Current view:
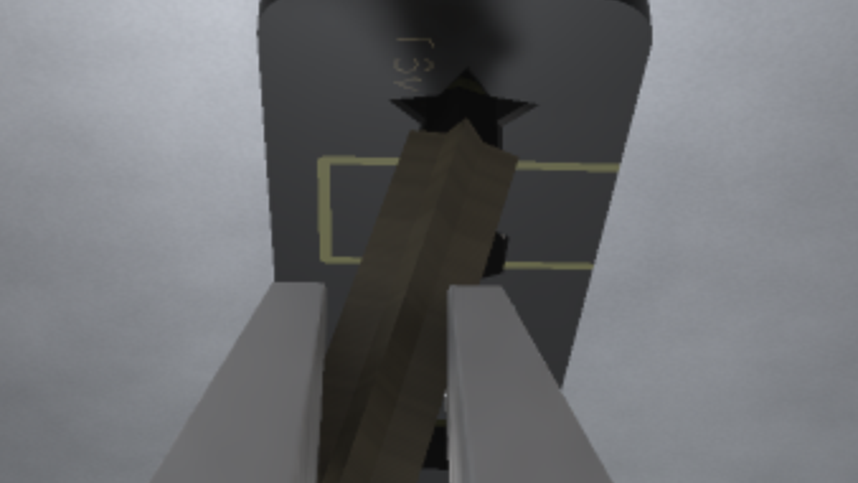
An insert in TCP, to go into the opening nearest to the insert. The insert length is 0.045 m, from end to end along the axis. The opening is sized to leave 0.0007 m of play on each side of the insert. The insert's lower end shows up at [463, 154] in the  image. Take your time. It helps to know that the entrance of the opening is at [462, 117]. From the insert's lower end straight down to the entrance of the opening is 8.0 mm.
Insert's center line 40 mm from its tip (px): [355, 470]
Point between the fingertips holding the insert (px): [386, 334]
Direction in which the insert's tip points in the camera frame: [0.28, -0.78, 0.56]
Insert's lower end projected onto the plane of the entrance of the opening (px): [462, 98]

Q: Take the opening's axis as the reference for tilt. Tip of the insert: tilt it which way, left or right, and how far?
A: 16.0° to the left

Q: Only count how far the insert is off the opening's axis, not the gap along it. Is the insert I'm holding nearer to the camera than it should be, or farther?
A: It's nearer than it should be.

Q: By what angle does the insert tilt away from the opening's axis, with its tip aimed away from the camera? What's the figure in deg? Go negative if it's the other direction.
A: 1.3
